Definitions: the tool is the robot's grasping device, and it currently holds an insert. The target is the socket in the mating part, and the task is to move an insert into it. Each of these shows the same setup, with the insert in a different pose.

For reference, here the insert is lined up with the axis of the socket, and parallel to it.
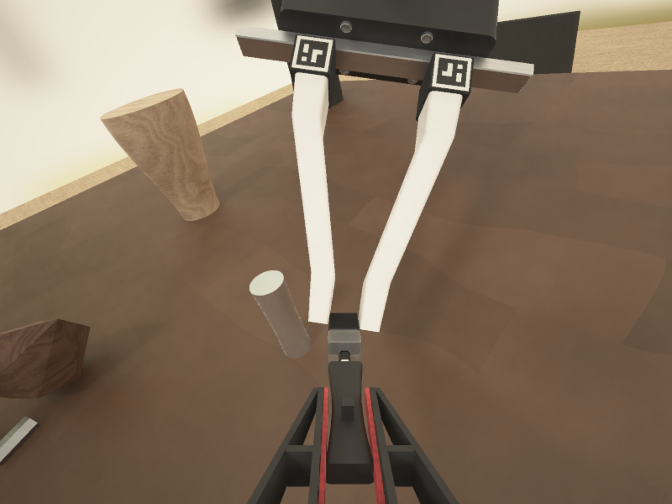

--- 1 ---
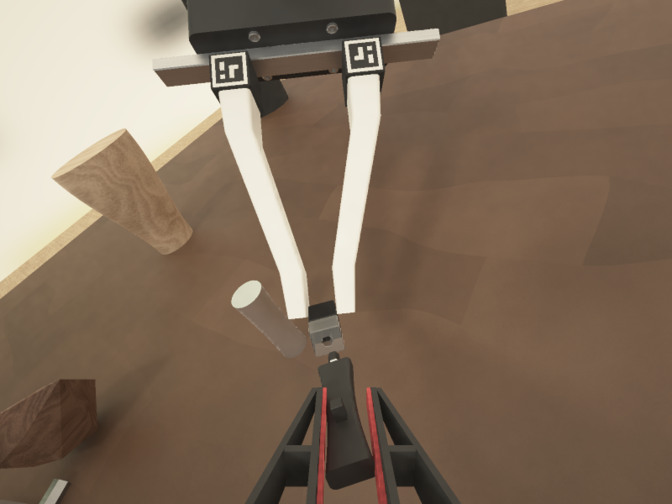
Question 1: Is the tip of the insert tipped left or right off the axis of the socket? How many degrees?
0°
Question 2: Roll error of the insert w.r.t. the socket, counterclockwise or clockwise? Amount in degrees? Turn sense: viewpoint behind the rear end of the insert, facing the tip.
4° counterclockwise
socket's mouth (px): [327, 341]
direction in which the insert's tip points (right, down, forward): [-0.09, -0.28, 0.96]
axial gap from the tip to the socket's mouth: 0.0092 m

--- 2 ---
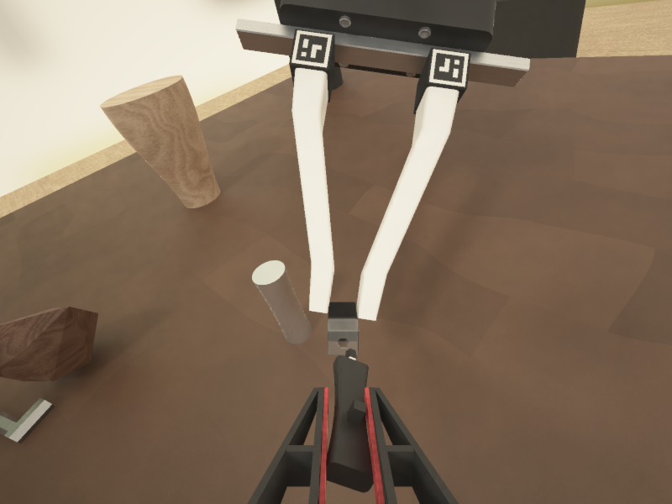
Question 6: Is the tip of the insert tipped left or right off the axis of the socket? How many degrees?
3° right
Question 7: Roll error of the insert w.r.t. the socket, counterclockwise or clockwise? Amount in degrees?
22° clockwise
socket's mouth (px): [343, 343]
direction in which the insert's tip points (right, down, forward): [0.05, -0.32, 0.95]
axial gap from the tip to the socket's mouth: 0.0083 m

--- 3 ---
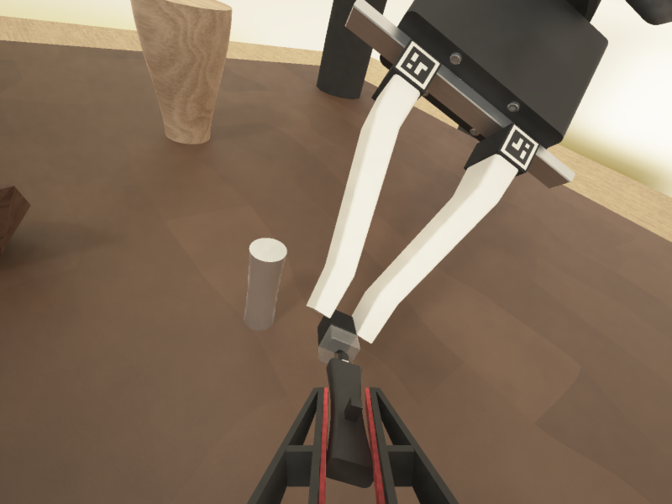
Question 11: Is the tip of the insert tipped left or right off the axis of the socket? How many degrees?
3° right
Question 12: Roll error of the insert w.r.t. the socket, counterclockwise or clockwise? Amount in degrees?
6° counterclockwise
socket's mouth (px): [339, 355]
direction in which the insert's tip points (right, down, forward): [-0.01, -0.26, 0.96]
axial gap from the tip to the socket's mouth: 0.0024 m

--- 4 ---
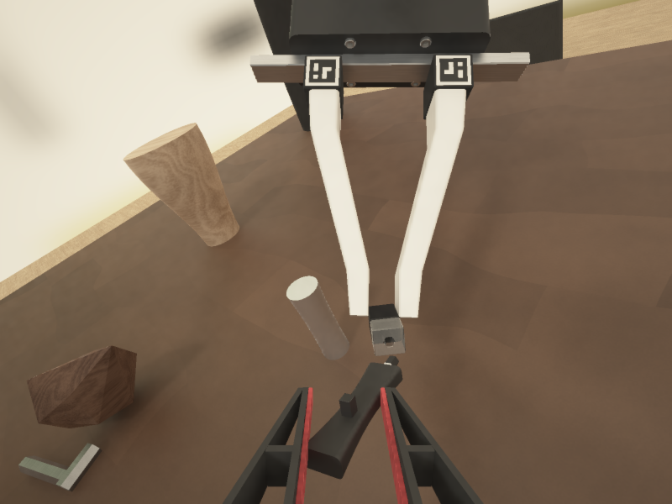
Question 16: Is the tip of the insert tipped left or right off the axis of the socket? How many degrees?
29° right
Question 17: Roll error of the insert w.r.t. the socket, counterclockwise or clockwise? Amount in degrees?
2° counterclockwise
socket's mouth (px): [389, 342]
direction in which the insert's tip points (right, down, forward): [0.50, -0.25, 0.83]
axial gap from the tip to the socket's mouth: 0.0109 m

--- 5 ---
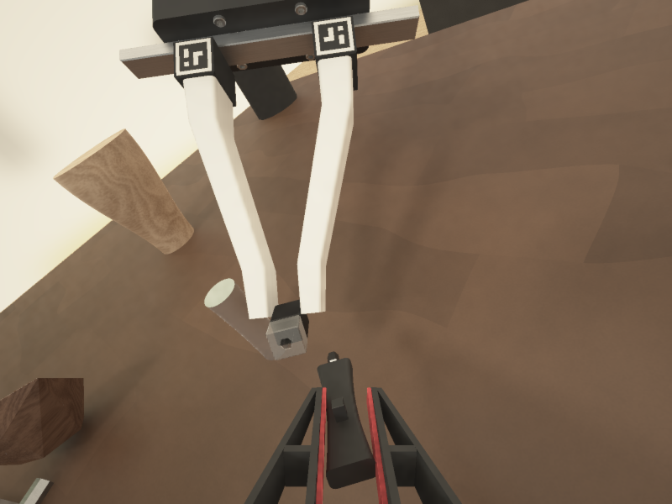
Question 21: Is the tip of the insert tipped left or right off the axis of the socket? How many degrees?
4° left
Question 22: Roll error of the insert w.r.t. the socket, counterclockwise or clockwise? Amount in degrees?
0°
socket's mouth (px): [286, 343]
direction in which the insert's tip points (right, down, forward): [-0.10, -0.28, 0.96]
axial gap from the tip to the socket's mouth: 0.0003 m

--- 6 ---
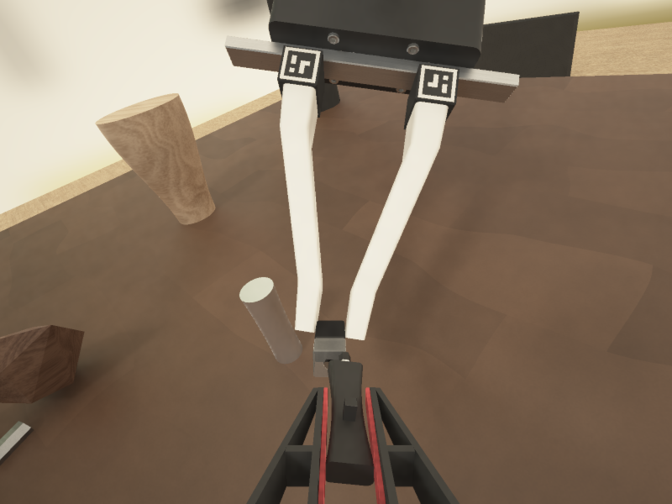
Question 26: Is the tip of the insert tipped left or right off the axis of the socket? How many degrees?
0°
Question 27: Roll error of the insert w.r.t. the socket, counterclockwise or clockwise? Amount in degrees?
7° clockwise
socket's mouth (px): [329, 364]
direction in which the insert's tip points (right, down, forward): [0.00, -0.27, 0.96]
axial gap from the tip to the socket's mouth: 0.0011 m

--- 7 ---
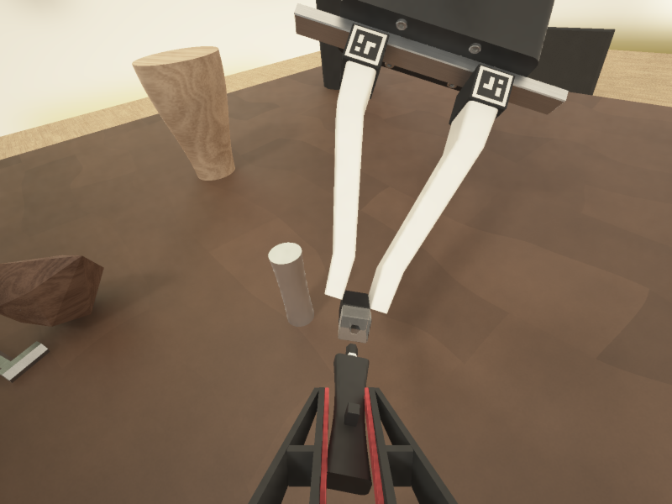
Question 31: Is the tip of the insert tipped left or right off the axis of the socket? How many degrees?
3° right
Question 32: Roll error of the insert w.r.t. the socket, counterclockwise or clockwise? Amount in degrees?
2° clockwise
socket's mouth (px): [354, 329]
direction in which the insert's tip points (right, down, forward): [0.07, -0.41, 0.91]
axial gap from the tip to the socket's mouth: 0.0151 m
